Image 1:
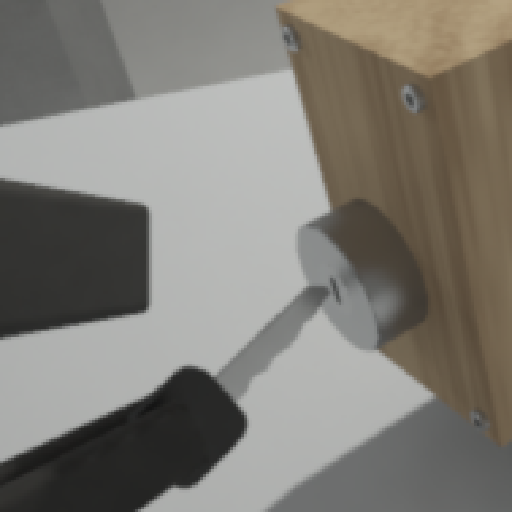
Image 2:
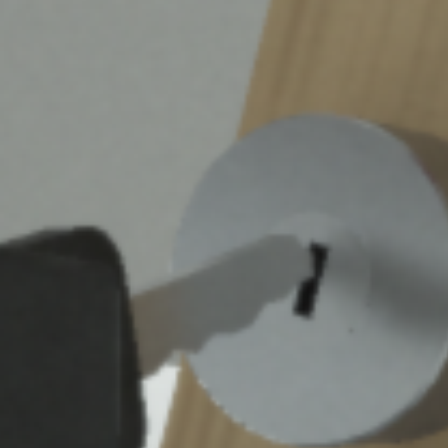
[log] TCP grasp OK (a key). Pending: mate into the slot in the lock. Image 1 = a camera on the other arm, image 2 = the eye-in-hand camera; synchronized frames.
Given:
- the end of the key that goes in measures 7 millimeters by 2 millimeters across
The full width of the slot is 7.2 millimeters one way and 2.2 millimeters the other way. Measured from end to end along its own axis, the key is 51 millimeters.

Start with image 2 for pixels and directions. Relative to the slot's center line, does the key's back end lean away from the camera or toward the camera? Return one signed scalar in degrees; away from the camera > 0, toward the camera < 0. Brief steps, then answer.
Tip at x=302, y=264
20 mm back along its center line: x=191, y=311
If it were straight, that would be at x=165, y=253
The difference has a component of 24.8 px toward the camera
At about 10.16 px/mm, that's 24.8 / 10.16 = 2.4 mm
Its back end leans asin(2.4 / 20) = 7° that way, so its tip points away from the camera
Final answer: -7

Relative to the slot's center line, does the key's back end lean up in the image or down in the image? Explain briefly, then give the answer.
Tip at x=302, y=264
20 mm back along its center line: x=191, y=311
If it were straight, that would be at x=165, y=253
The difference has a component of 56.0 px down in the image
At about 11.88 px/mm, that's 56.0 / 11.88 = 4.7 mm
Its back end leans asin(4.7 / 20) = 14° that way, so its tip points up in the image
Final answer: down

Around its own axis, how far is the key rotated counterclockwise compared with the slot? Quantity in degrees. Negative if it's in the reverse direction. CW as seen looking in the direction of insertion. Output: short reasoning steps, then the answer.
Across its tip, its midline runs from x=301, y=253 to x=304, y=275
Matched to the slot, that would run from x=304, y=254 to x=301, y=275
So it's rolled about 16° counterclockwise
Final answer: 16

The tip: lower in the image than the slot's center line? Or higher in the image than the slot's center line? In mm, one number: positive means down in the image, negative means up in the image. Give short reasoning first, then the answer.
Tip at x=302, y=264, slot at x=310, y=280
Gap along the axis ≈ 2.0 mm
Pushed straight in, it lands at x=314, y=265
Its miss has a component of 14.6 px up in the image
Scale that way ≈ 10.55 px/mm
Offset = 14.6 / 10.55 = 1.4 mm
Final answer: -1.4
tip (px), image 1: x=326, y=289
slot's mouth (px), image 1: x=335, y=289
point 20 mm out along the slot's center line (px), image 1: x=255, y=333
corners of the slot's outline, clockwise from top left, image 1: x=329, y=275, x=334, y=278, x=342, y=304, x=336, y=300
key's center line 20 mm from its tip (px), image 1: x=261, y=353
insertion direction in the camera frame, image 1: [0.75, -0.45, 0.49]
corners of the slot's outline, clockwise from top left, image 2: x=310, y=240, x=330, y=246, x=311, y=319, x=291, y=313
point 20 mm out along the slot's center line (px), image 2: x=176, y=270
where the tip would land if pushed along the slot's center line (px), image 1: x=334, y=284
